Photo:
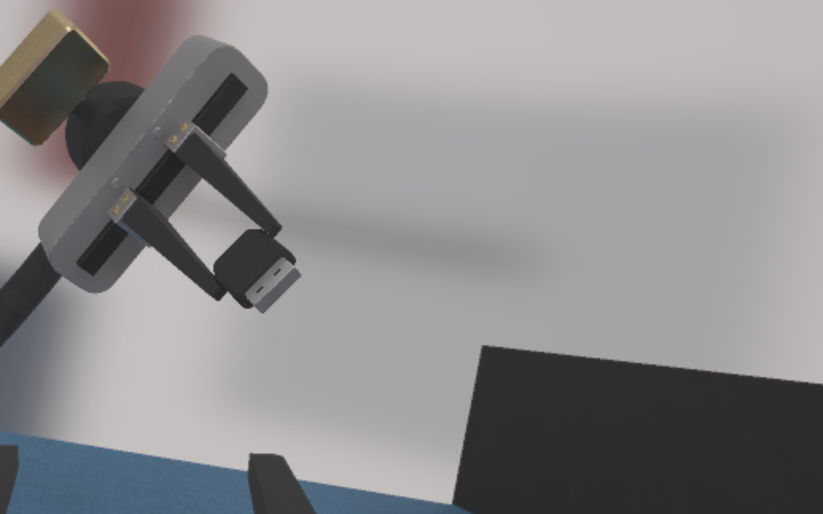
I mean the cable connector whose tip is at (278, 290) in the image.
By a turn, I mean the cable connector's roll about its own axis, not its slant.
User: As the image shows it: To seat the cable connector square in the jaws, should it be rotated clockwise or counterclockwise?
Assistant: counterclockwise
